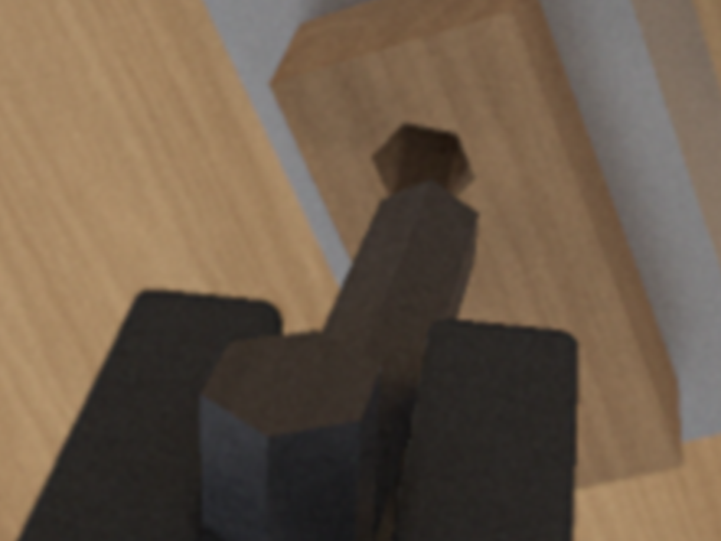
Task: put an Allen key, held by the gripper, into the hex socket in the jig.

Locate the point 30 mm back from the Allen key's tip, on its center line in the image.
(346, 448)
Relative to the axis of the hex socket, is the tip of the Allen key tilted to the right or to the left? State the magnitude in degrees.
right, 4 degrees
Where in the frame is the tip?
(429, 227)
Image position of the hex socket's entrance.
(423, 167)
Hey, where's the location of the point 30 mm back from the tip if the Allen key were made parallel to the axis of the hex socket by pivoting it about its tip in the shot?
(373, 463)
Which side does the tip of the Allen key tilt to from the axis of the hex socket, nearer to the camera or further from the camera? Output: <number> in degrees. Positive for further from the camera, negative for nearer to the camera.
1
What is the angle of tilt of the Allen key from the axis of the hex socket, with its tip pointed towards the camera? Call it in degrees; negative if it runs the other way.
-1
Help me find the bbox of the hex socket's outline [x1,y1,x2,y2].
[373, 123, 473, 210]
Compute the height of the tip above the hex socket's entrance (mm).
14.4 mm
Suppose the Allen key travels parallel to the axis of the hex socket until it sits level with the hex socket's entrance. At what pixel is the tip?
(448, 147)
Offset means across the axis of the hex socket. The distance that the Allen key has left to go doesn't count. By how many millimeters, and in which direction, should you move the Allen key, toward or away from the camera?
2.8 mm away from the camera
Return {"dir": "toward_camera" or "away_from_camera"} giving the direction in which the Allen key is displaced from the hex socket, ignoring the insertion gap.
{"dir": "toward_camera"}
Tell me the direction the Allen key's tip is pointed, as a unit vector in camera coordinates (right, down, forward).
[0.14, -0.42, 0.90]
